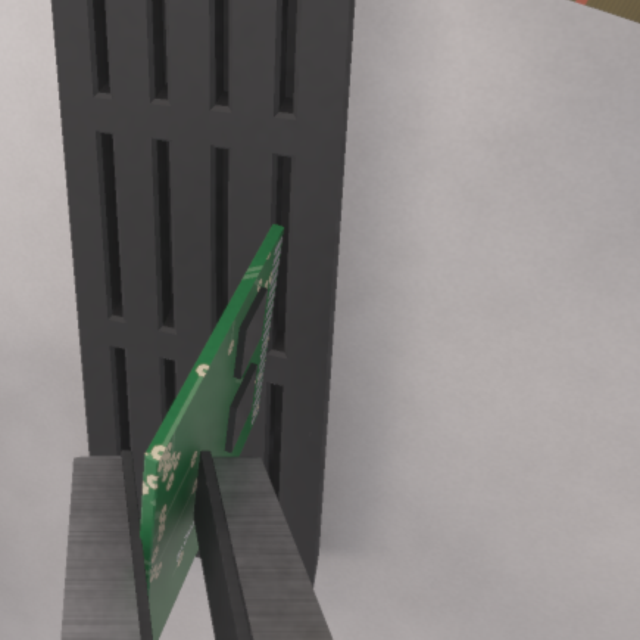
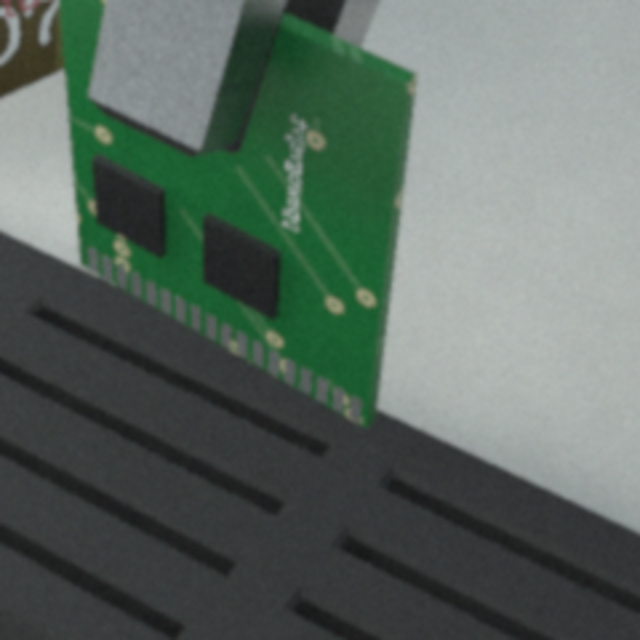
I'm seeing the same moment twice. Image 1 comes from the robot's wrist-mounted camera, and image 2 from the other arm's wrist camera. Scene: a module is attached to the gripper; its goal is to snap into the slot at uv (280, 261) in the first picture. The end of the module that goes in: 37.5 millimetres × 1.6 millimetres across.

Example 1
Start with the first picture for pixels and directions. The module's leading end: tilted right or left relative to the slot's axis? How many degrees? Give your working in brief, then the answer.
Leading end at (265, 323)
30 mm back along its center line: (195, 466)
If it were straight, that would be at (220, 474)
The difference has a component of 25.8 px left
At about 8.25 px/mm, that's 25.8 / 8.25 = 3.1 mm
Its rear end leans asin(3.1 / 30) = 6° that way, so its leading end points right
Final answer: right, 6°
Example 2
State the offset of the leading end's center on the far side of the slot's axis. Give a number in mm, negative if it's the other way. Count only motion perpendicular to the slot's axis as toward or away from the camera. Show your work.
The first picture: leading end at (265, 323), slot at (280, 261)
The second picture: leading end at (221, 339), slot at (177, 374)
Let g be the gap along the axis, d the offset away from the first picture's camera, and s the offset to the right in the first picture
s ≈ 0.5 mm
In the first picture it looks 9.9 mm out along the axis: 0.6 g + 0.8 d = 9.9
In the second picture it looks 4.0 mm out along the axis: 0.69 g - 0.48 d + 0.54 s = 4.0
Solving: g = 9.2 mm, d = 5.5 mm
Final answer: 5.5
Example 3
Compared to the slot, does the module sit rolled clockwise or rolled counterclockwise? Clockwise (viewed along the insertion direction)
clockwise
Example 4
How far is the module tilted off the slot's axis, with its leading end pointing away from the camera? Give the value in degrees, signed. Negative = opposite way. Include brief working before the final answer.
If it were straight, the module would be seen about 41° from end-on
It's seen about 42° from end-on
Its rear end leans 42 - 41 = 1° farther from the camera, so its leading end points closer to the camera
Final answer: -1
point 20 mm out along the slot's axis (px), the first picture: (255, 342)
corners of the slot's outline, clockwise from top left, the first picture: (276, 157), (290, 159), (283, 355), (271, 352)
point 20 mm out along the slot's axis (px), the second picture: (185, 240)
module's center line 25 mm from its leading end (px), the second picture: (223, 171)
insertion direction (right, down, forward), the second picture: [0.03, 0.68, 0.73]
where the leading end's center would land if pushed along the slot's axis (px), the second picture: (216, 398)
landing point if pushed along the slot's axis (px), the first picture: (275, 288)
